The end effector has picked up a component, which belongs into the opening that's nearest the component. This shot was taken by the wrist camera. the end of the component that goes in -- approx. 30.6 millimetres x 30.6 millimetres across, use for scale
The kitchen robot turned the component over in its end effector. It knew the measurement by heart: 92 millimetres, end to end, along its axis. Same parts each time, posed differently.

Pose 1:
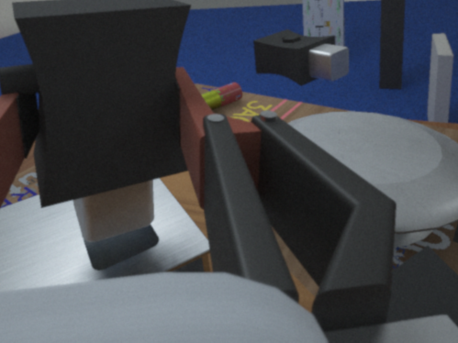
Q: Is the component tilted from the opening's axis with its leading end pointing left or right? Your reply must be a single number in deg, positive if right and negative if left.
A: -7
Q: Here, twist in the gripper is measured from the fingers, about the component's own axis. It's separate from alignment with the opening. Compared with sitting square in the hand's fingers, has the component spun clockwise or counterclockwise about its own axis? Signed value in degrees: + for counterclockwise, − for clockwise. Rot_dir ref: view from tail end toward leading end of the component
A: +16
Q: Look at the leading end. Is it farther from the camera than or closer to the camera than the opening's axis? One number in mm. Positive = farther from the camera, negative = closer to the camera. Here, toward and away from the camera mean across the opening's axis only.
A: -6.6
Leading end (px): (112, 212)
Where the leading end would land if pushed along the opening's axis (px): (120, 245)
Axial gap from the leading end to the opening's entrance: 18.2 mm

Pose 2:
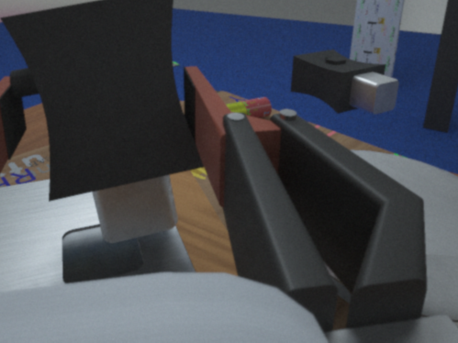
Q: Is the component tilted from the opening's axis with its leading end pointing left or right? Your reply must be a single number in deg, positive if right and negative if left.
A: +8
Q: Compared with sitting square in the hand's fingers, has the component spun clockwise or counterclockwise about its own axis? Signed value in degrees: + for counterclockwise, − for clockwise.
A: -1
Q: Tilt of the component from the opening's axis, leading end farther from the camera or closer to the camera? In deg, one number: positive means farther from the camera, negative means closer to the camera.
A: -8
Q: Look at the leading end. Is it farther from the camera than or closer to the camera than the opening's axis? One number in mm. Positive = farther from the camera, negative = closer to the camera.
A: +3.7
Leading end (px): (140, 215)
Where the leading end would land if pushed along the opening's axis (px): (141, 236)
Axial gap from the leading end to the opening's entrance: 10.8 mm

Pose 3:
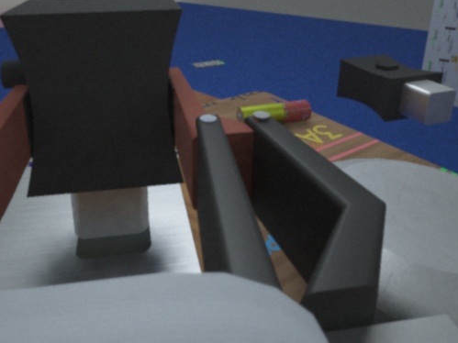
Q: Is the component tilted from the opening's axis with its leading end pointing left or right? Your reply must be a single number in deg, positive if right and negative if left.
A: 0
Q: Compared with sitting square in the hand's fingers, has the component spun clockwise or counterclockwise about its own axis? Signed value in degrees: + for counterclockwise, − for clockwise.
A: 0
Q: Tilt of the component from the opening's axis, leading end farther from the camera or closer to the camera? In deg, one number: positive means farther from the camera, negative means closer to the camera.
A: 0
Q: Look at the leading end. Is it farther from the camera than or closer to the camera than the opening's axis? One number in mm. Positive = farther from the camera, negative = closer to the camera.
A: 0.0
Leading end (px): (113, 212)
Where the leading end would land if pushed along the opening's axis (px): (114, 229)
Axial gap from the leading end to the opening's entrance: 8.9 mm

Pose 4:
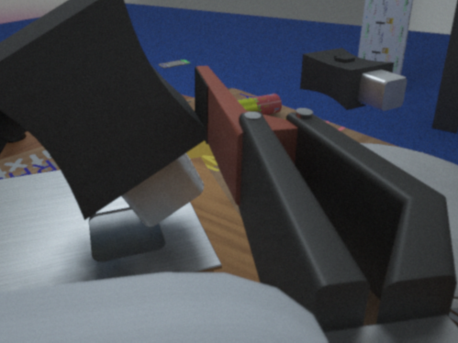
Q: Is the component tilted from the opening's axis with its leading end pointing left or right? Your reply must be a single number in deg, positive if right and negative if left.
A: +29
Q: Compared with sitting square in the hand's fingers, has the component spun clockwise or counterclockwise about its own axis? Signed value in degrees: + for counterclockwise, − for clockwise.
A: +9
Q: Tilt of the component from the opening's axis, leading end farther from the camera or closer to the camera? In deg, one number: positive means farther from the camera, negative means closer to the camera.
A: +6
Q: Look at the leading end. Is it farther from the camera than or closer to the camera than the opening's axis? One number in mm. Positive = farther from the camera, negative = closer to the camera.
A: +5.0
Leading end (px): (169, 189)
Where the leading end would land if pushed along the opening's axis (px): (169, 219)
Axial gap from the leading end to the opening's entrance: 15.9 mm

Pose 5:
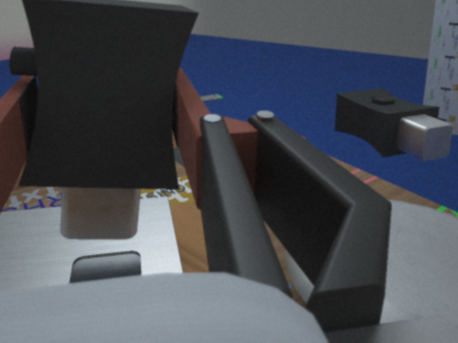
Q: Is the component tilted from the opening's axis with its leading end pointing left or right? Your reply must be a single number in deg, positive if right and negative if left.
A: -7
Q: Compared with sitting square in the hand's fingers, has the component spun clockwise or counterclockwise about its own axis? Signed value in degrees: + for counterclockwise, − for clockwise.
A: 0
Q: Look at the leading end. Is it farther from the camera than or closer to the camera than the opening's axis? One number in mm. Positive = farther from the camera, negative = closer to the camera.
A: +2.2
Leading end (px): (100, 217)
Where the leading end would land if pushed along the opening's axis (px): (105, 273)
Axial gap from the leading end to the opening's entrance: 28.3 mm

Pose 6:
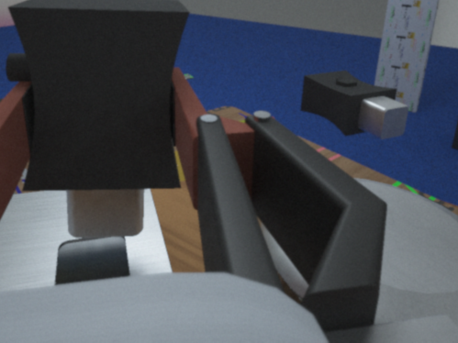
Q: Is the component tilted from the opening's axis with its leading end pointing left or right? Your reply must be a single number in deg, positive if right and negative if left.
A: -2
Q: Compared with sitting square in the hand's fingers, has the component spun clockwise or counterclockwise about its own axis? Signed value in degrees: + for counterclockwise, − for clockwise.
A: -2
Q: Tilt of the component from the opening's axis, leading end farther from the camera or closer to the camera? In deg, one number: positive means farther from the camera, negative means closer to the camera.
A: -1
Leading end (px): (108, 214)
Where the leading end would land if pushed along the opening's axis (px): (110, 258)
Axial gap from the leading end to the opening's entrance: 23.6 mm

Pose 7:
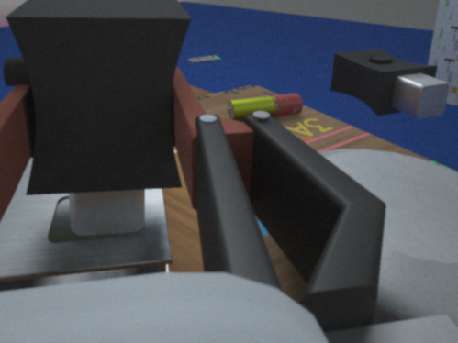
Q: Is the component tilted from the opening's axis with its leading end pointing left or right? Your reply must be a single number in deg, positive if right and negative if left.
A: -2
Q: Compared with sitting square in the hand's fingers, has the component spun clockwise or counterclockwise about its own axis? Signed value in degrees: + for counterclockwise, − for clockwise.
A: 0
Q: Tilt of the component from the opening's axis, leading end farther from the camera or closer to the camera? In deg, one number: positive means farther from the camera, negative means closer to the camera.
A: +3
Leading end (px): (109, 209)
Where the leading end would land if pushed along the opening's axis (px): (109, 212)
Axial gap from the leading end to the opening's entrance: 1.5 mm
